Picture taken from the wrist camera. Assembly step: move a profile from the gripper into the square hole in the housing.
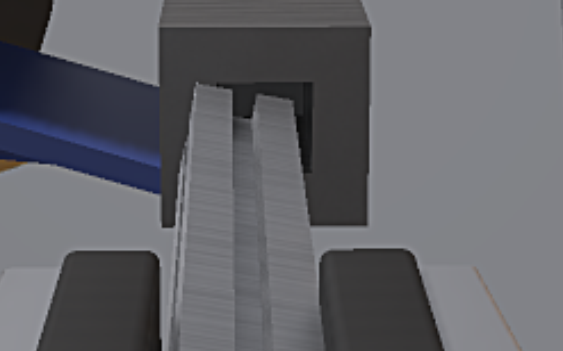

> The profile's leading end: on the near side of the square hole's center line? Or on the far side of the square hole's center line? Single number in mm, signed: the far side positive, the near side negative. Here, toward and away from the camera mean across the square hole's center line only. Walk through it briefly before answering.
Tip at (235, 137), square hole at (264, 128)
Gap along the axis ≈ 7.6 mm
Pushed straight in, it lands at (235, 114)
Its miss has a component of 15.7 px to the near side
Scale that way ≈ 8.79 px/mm
Offset = 15.7 / 8.79 = 1.8 mm
Final answer: -1.8
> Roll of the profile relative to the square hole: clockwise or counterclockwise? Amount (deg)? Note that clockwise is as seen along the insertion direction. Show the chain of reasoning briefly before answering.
Across its tip, its midline runs from (187, 129) to (283, 145)
Matched to the square hole, that would run from (187, 137) to (284, 136)
So it's rolled about 11° clockwise
Final answer: 11 deg clockwise
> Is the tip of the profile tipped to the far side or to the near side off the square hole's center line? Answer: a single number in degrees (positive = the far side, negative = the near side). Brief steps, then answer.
Tip at (235, 137)
30 mm back along its center line: (237, 269)
If it were straight, that would be at (236, 259)
The difference has a component of 9.8 px to the far side
At about 11.39 px/mm, that's 9.8 / 11.39 = 0.9 mm
Its back end leans asin(0.9 / 30) = 2° that way, so its tip points to the near side
Final answer: -2
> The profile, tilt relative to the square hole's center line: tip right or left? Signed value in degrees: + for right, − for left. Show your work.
Tip at (235, 137)
30 mm back along its center line: (237, 269)
If it were straight, that would be at (236, 259)
The difference has a component of 1.4 px right
At about 12.23 px/mm, that's 1.4 / 12.23 = 0.1 mm
Its back end leans asin(0.1 / 30) = 0° that way
Final answer: 0
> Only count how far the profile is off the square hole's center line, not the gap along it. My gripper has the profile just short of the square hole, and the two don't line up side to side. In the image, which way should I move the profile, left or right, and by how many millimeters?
Right, 3.1 mm
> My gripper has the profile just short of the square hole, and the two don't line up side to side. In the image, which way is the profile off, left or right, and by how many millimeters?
Left, 3.1 mm
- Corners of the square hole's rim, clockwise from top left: (216, 82), (313, 82), (312, 173), (216, 174)
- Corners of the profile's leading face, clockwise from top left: (196, 83), (292, 100), (274, 189), (179, 173)
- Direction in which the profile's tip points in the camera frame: [-0.02, -0.24, 0.97]
